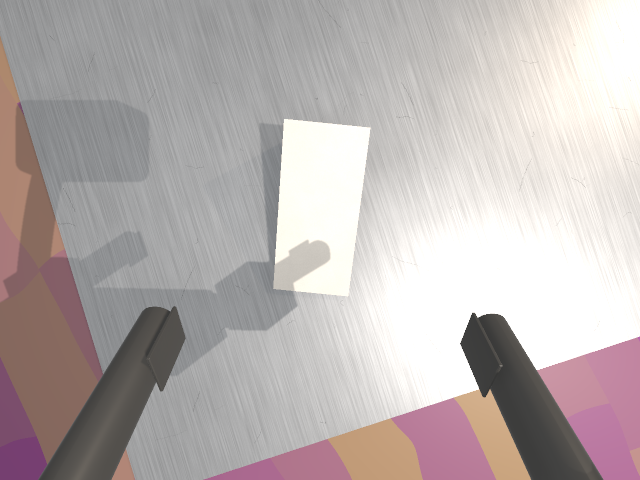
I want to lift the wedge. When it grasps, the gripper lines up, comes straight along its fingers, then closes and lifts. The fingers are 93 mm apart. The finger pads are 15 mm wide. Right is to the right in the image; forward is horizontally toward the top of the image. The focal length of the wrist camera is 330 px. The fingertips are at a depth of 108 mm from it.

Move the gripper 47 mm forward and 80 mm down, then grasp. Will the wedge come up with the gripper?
No.

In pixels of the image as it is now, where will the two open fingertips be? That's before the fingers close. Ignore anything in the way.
[239, 208] and [401, 211]

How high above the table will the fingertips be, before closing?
25 mm

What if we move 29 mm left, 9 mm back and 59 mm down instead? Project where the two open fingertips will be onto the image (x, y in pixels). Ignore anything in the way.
[171, 314] and [356, 318]

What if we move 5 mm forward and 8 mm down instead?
[191, 301] and [455, 307]

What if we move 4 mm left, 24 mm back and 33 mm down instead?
[202, 360] and [421, 365]
